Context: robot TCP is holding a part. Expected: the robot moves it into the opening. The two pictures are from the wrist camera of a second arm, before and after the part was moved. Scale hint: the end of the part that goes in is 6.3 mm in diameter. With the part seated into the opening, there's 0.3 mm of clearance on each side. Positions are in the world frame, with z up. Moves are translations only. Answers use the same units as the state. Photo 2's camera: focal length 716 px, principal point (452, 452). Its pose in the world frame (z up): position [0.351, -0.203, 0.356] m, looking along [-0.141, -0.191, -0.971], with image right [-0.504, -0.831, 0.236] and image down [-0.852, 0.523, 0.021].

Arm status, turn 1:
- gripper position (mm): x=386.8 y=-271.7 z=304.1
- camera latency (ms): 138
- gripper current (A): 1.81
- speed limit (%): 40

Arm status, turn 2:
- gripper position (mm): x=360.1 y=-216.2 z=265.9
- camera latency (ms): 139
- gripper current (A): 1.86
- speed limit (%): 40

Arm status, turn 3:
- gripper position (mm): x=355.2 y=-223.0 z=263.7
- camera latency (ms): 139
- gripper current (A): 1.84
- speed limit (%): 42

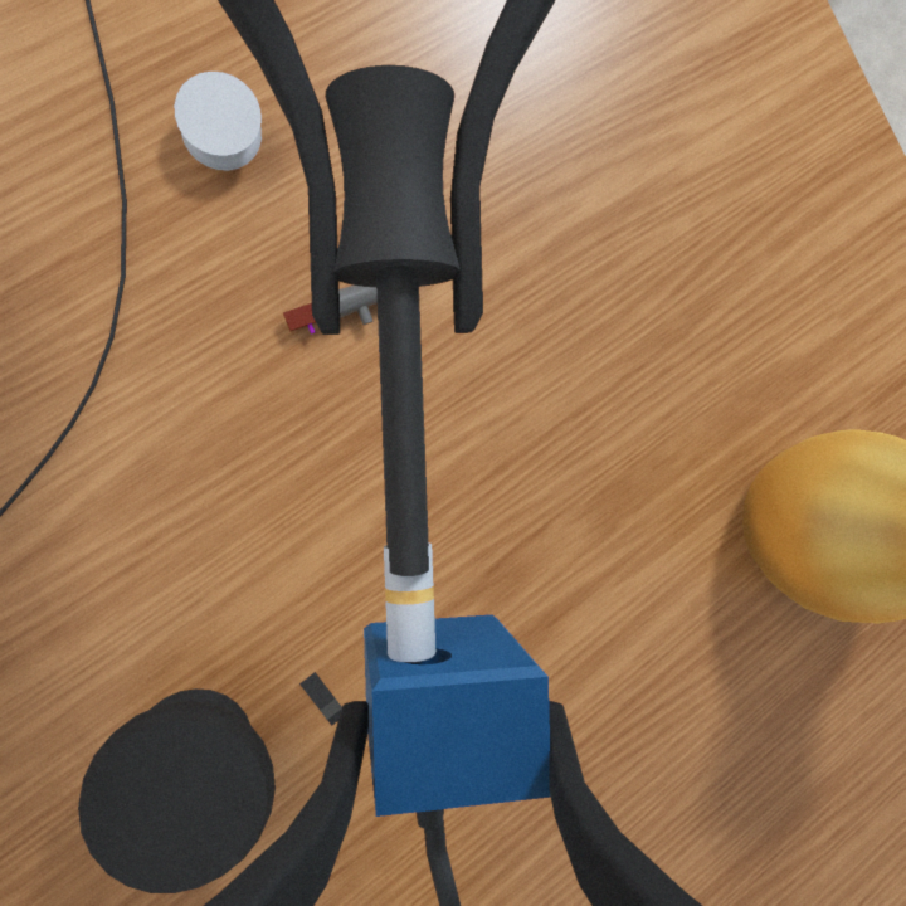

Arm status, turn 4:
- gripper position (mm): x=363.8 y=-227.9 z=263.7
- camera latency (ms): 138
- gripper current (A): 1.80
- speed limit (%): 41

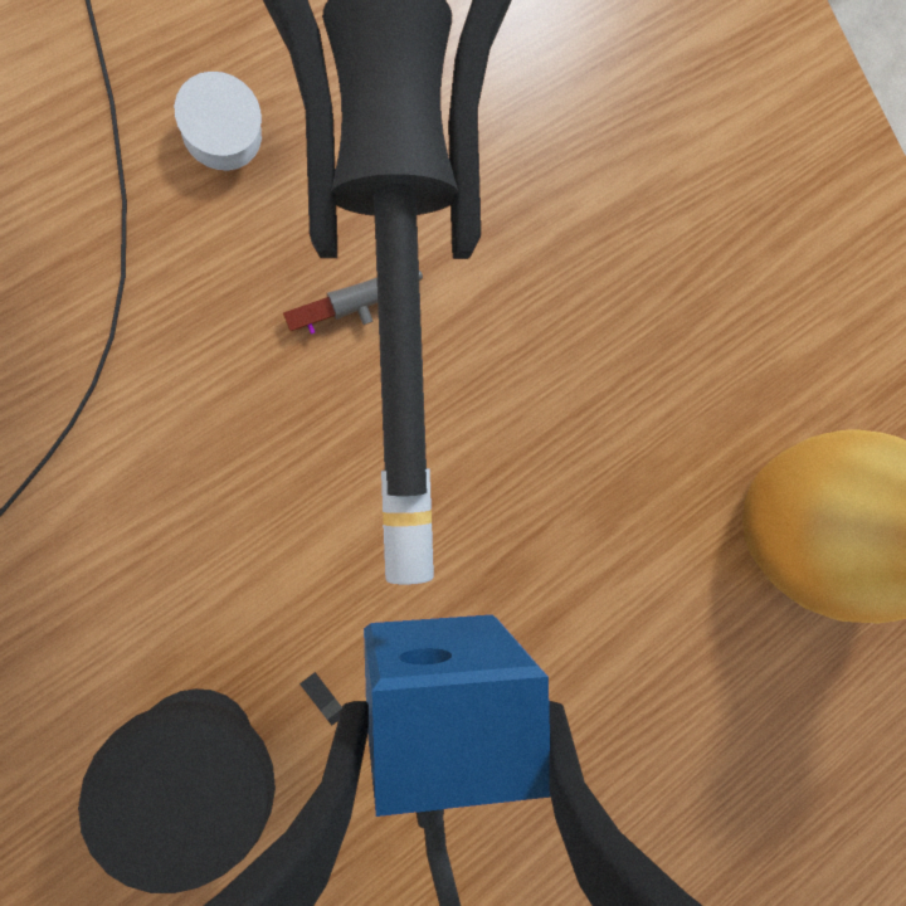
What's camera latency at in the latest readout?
138 ms
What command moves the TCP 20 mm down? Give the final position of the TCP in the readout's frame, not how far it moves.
x=363.8 y=-227.9 z=243.7
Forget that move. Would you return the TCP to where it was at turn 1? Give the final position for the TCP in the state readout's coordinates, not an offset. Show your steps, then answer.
Now at x=363.8 y=-227.9 z=263.7
Move by x=23.0 y=-43.8 z=40.4
x: 363.8 + 23.0 = 386.8
y: -227.9 - 43.8 = -271.7
z: 263.7 + 40.4 = 304.1
So: x=386.8 y=-271.7 z=304.1
